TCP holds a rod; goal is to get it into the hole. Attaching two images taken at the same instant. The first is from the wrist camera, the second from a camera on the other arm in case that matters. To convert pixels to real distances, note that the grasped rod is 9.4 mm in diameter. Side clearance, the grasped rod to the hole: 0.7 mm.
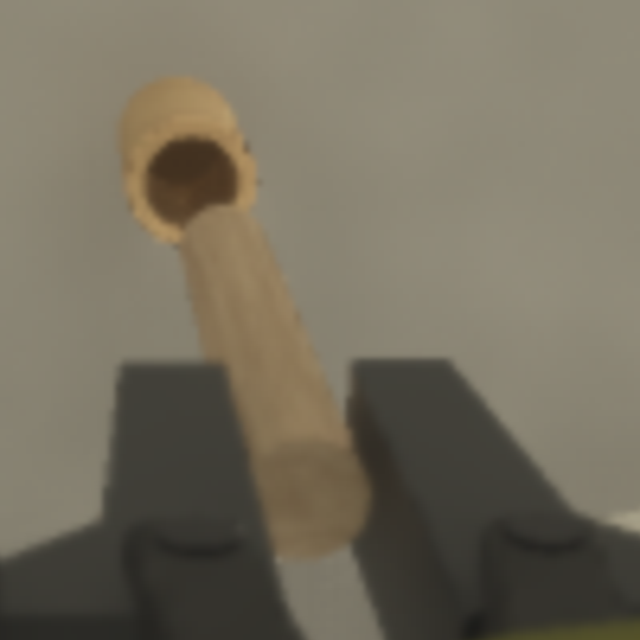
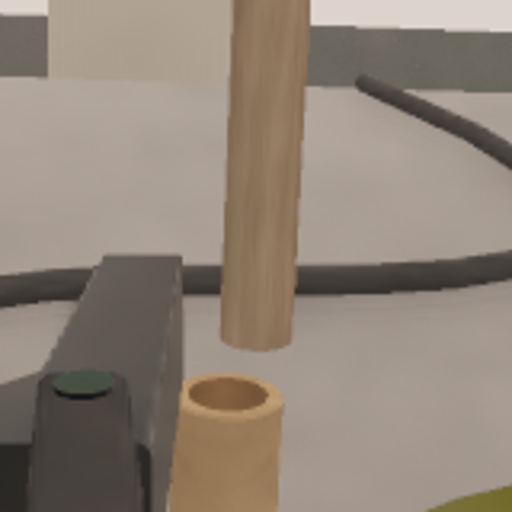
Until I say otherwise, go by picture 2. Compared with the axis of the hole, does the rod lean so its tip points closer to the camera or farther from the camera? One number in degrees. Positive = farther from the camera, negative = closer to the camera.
0

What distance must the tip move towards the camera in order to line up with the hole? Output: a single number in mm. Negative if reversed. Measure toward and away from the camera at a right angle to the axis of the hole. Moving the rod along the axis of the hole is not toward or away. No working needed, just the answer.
-5

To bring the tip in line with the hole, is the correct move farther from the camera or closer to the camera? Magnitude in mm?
farther, 5 mm

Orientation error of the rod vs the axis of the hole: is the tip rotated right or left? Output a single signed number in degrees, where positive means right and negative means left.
0

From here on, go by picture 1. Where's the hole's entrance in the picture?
(191, 183)

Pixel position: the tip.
(223, 248)

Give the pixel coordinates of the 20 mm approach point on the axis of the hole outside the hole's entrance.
(204, 225)

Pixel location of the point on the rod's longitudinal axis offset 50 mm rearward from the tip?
(272, 399)

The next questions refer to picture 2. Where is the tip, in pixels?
(255, 337)

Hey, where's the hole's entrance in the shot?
(228, 394)

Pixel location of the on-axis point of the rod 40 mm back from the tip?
(270, 28)

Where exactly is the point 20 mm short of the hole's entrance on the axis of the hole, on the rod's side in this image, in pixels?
(233, 252)

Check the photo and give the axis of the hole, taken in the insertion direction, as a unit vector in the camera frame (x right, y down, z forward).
[-0.04, 0.95, 0.30]

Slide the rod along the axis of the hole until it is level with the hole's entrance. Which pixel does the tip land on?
(252, 409)

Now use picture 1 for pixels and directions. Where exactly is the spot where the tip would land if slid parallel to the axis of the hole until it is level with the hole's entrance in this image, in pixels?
(216, 226)
